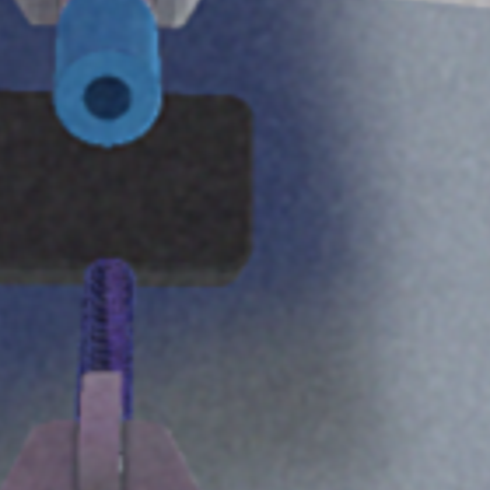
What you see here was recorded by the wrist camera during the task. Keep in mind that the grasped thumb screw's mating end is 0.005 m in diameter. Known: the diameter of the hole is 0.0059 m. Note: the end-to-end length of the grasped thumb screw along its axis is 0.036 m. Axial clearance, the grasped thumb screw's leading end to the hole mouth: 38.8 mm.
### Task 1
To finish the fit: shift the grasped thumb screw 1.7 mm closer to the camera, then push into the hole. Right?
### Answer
Not yet. That move goes the wrong way. Move the grasped thumb screw 1.7 mm farther from the camera. Then push it straight in.

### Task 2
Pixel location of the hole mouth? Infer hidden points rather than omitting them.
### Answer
(107, 98)

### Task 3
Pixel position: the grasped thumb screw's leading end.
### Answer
(109, 278)

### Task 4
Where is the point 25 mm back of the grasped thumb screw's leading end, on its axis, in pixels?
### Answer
(102, 447)

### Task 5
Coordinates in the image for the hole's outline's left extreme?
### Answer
(82, 98)

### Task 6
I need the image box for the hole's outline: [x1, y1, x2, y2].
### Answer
[82, 75, 131, 120]

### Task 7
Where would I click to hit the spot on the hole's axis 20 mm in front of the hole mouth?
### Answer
(108, 189)

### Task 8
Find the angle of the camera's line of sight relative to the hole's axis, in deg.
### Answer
28°

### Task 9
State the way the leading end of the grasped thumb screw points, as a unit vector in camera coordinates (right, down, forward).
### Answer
[0.01, -0.69, 0.73]

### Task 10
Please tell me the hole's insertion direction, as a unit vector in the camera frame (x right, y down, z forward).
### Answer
[-0.02, -0.70, 0.71]

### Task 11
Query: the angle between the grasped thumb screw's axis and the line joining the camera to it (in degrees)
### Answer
34°

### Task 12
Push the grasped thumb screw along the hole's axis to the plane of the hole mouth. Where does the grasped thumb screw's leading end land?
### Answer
(107, 85)
